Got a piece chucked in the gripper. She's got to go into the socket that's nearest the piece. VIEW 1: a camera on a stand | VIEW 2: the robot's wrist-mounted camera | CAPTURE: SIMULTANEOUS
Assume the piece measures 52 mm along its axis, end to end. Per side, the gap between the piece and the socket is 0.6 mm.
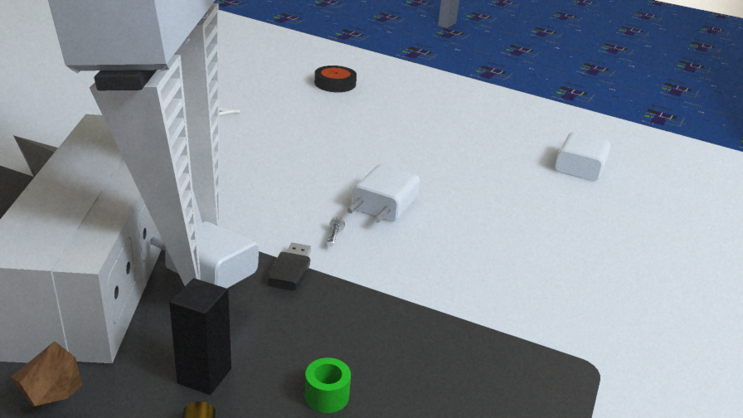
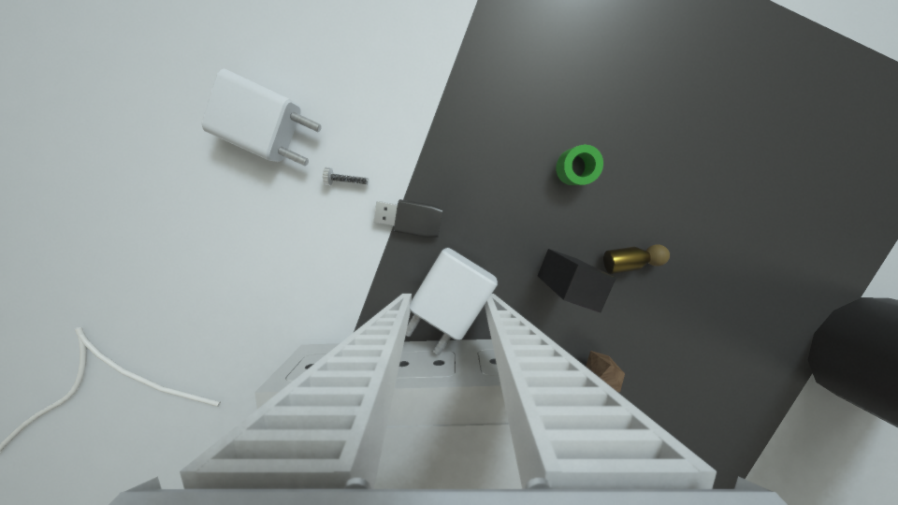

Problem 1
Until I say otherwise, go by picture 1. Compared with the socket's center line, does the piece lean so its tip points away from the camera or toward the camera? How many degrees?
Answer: away, 29°

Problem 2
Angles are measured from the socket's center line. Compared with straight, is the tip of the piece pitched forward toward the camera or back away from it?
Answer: The tip is pitched back away from the camera.
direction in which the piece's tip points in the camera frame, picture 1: [-0.84, -0.31, 0.44]
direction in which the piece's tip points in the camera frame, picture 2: [-0.51, 0.84, 0.18]
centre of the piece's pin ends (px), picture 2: [421, 343]

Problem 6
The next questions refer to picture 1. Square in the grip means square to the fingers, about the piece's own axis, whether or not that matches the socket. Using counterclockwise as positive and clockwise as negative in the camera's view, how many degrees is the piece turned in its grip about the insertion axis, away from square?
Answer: -9°

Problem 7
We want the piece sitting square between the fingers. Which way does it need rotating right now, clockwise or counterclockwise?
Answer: It needs rotating counterclockwise, by 9°.

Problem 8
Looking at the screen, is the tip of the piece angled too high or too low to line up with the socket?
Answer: Too high

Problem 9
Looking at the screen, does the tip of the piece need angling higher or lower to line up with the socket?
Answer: Lower
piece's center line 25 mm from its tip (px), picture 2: [444, 306]
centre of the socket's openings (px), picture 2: [421, 363]
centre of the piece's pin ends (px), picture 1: [166, 234]
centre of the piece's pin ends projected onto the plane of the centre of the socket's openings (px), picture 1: [150, 233]
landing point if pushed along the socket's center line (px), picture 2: [422, 358]
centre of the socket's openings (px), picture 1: [149, 223]
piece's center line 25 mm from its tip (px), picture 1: [200, 250]

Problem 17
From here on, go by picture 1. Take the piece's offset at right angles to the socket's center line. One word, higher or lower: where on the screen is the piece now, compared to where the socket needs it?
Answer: lower
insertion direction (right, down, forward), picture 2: [0.03, 0.98, 0.18]

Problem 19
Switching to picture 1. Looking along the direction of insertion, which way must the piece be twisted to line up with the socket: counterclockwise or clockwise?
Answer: counterclockwise

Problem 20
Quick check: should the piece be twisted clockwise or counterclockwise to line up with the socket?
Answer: counterclockwise

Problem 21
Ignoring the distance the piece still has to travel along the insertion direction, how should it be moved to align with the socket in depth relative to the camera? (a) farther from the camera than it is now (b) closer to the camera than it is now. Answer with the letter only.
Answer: b

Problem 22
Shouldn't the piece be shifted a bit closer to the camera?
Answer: Yes
